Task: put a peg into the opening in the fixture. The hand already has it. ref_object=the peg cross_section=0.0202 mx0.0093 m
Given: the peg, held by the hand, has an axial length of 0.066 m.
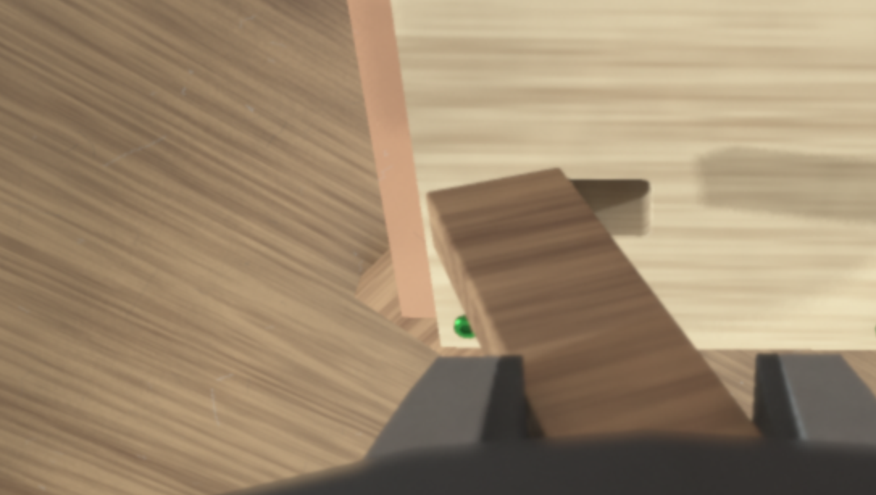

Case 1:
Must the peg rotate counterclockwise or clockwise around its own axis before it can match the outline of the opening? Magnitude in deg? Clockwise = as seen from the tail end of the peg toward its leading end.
Clockwise, 1.0°
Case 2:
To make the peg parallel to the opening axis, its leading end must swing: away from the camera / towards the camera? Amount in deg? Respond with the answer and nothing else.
Towards, 8.6°
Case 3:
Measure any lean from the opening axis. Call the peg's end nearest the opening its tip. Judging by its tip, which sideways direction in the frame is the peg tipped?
Left
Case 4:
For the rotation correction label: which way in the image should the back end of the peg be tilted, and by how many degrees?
Left, 20.2°
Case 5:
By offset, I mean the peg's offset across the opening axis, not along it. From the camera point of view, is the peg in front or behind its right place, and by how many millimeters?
In front, 11 mm
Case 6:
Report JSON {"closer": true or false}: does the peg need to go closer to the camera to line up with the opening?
{"closer": false}
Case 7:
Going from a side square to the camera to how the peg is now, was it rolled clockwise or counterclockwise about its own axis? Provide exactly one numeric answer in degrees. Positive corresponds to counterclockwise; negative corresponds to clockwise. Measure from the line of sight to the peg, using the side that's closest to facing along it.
-21.8
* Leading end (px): (497, 207)
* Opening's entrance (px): (585, 208)
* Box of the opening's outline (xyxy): [517, 179, 651, 237]
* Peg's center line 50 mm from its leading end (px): (617, 406)
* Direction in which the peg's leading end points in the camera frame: [-0.38, -0.54, 0.76]
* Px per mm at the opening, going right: 5.9
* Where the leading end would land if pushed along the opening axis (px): (509, 140)
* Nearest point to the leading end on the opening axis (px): (581, 278)
